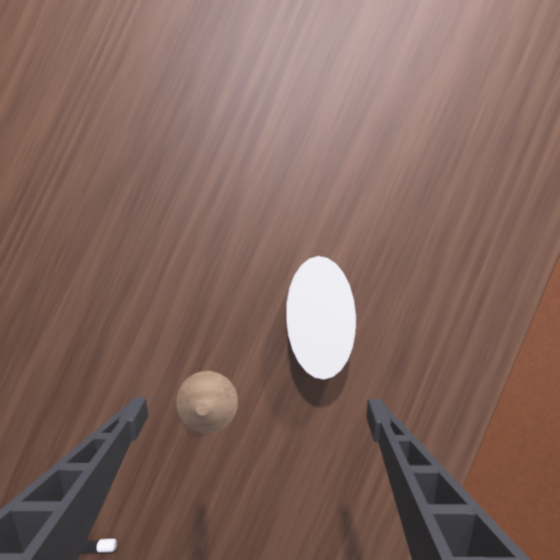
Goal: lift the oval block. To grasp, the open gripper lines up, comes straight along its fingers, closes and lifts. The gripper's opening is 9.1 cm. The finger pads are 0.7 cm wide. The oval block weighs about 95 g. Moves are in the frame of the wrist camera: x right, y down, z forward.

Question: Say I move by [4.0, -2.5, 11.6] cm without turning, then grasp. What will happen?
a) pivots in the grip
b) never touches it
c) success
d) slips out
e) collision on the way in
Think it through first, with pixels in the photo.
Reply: Open fingertips: [259, 318] and [385, 319]
Their height above the table: 1.6 cm
Way in: clear.
The fingers overlap it by 2.2 cm from their tips.
Width at the pads: 4.5 cm
Once gripped, the pads press on it head-on.
Weight: about 95 g
Center of mass: [318, 315]
The pads can hold that.
Answer: c
